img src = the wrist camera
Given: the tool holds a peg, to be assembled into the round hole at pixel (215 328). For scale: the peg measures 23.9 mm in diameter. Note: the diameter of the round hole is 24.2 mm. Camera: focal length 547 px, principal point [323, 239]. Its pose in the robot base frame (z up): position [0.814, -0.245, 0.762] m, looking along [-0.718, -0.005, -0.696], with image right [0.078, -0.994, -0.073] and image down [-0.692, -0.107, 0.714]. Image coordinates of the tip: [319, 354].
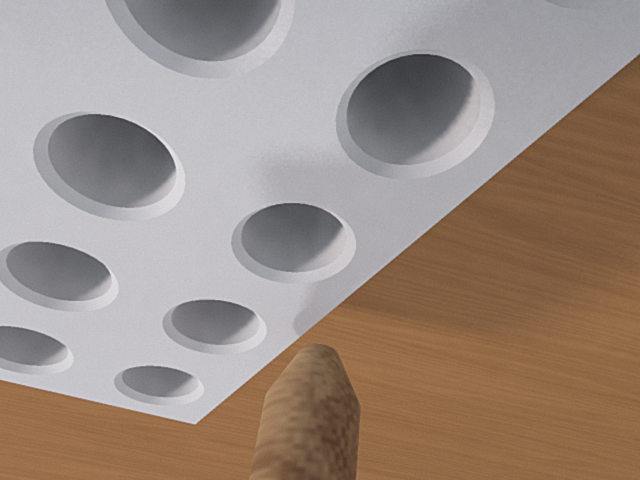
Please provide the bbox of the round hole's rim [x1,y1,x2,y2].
[169, 303, 259, 350]

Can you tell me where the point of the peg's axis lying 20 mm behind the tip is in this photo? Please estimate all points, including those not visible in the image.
[309, 426]

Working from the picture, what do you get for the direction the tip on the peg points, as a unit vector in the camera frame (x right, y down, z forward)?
[0.11, -0.73, 0.68]

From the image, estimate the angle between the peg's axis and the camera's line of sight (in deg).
59

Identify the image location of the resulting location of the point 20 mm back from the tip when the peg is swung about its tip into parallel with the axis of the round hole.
[319, 428]

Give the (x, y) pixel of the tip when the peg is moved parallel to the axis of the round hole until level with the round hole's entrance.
[319, 328]

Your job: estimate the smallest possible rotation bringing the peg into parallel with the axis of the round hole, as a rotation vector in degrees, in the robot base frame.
[7, -2, 0]

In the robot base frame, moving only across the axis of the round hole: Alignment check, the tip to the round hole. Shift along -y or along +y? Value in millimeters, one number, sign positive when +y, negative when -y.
+28

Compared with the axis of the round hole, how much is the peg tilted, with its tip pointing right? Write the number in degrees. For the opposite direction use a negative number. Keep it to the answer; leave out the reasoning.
+7

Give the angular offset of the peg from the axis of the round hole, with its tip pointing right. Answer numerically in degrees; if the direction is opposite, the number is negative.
+7

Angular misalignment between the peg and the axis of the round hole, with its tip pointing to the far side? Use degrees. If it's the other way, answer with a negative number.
+1

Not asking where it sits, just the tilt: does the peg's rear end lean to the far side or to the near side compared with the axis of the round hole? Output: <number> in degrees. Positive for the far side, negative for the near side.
-1

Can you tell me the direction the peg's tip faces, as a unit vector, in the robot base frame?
[0.02, -0.03, -1.00]

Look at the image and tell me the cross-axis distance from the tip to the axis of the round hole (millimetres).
29

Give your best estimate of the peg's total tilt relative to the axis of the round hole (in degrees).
7
